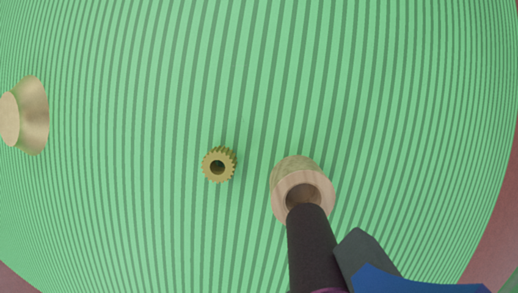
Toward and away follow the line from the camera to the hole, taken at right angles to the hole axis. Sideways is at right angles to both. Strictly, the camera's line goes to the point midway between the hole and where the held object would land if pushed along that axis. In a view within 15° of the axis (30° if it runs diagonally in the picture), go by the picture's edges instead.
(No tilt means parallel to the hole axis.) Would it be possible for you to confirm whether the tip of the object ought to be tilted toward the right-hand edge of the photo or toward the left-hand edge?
It ought to be tilted toward the left-hand edge.
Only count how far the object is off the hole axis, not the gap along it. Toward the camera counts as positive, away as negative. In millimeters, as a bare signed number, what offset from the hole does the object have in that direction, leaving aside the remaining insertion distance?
3.4
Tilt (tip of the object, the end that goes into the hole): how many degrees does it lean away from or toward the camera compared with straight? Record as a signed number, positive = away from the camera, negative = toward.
2.0°
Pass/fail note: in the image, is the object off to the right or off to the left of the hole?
Off to the left
